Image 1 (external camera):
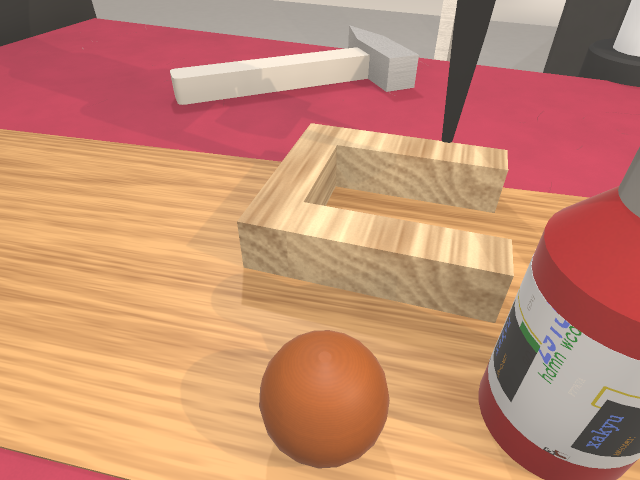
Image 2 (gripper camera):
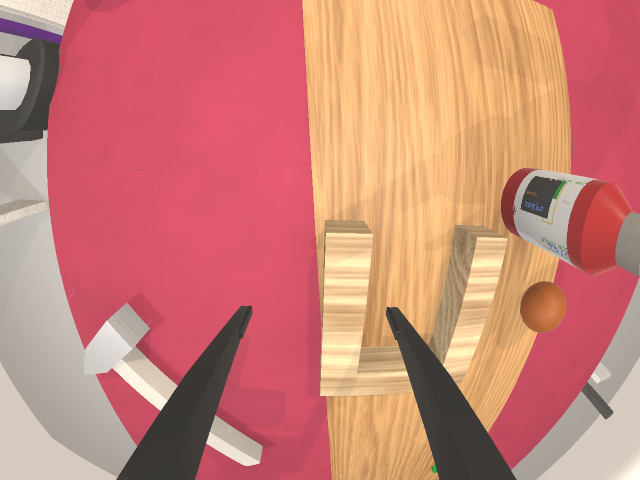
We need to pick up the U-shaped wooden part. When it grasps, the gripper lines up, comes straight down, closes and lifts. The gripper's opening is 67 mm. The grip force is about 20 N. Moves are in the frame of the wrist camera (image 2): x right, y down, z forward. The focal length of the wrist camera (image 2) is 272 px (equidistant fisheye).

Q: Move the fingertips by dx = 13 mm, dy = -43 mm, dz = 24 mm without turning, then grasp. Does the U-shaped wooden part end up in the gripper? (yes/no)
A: yes

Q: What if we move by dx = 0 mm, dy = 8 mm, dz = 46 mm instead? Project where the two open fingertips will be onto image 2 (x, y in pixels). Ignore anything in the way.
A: [269, 304] and [369, 305]

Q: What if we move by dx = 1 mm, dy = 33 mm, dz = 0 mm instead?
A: [258, 368] and [384, 369]

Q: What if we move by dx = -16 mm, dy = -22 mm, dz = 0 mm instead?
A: [221, 265] and [355, 267]

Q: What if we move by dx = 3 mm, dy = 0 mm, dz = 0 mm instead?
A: [257, 309] and [391, 310]

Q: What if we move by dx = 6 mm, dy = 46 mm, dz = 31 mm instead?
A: [276, 365] and [379, 365]

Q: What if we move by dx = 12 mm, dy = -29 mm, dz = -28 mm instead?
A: [262, 255] and [431, 256]
